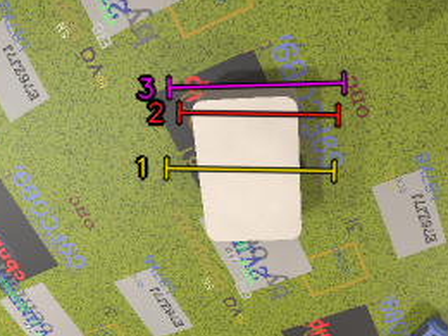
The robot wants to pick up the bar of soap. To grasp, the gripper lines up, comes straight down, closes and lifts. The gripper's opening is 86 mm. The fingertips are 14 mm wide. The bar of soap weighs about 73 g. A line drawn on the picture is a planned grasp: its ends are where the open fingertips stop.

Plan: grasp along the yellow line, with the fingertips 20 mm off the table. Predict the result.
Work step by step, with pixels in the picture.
Open fingertips: [166, 168] and [334, 171]
Way in: clear.
The fingers overlap it by 4 mm from their tips.
Width at the pads: 51 mm
Once gripped, the pads press on it head-on.
Weight: about 73 g
Center of mass: [250, 164], 1 mm horizontally from the middle of where it's gripped
The pads can hold that.
Answer: It's held firmly, and lifts cleanly.
